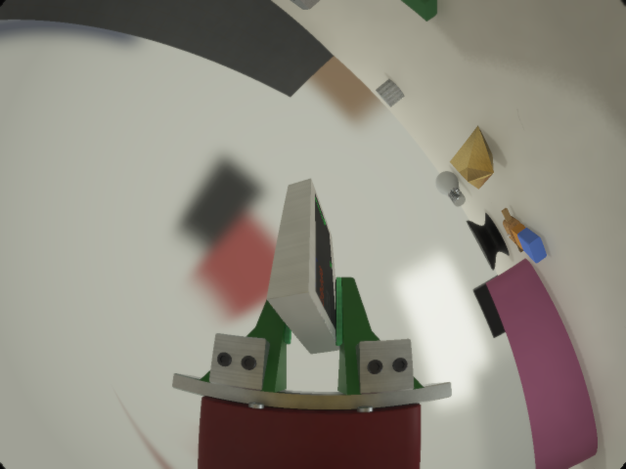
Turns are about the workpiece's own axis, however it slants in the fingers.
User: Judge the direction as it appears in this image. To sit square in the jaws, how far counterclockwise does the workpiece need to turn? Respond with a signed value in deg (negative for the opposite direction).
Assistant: -18
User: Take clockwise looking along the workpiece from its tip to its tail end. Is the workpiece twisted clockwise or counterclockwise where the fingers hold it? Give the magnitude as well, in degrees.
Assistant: clockwise, 18°
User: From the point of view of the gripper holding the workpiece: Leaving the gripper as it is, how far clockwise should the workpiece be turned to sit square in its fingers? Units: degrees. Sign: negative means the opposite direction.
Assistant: 18
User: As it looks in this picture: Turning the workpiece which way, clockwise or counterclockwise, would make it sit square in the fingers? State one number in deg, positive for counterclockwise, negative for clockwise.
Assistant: -18
